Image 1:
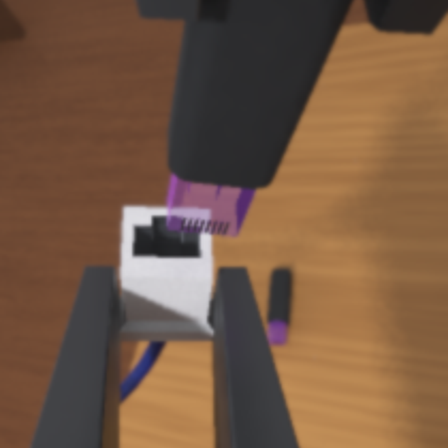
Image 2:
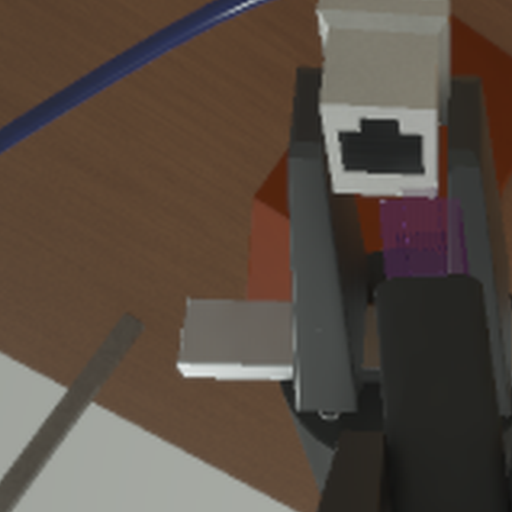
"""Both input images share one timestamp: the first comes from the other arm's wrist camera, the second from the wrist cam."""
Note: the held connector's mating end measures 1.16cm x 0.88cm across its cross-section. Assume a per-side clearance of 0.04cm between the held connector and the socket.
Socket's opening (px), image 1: (166, 241)
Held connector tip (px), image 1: (202, 217)
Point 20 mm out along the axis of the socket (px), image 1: (166, 158)
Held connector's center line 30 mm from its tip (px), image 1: (246, 65)
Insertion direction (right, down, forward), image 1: [-0.08, 0.45, 0.89]
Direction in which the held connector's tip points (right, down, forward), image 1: [-0.19, 0.38, 0.90]
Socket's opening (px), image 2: (382, 153)
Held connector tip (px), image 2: (420, 214)
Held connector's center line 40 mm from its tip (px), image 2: (445, 459)
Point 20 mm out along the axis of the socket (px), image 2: (375, 257)
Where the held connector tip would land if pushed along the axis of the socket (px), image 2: (421, 167)
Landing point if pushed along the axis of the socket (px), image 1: (199, 251)

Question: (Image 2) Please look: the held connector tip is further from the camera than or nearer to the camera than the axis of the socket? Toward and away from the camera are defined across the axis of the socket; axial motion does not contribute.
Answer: Further

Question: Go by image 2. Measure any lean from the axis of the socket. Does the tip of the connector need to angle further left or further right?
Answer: Further right

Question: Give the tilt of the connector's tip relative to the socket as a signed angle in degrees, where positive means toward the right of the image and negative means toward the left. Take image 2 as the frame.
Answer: -7°

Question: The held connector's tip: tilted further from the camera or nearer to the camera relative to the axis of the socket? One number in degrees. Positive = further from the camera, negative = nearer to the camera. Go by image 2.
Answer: -4

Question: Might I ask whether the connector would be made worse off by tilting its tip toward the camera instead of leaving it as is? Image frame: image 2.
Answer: Yes

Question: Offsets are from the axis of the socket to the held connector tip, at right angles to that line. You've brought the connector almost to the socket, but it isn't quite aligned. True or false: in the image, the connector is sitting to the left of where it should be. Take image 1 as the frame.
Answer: False

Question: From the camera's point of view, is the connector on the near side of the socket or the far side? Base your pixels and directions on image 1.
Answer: The near side.
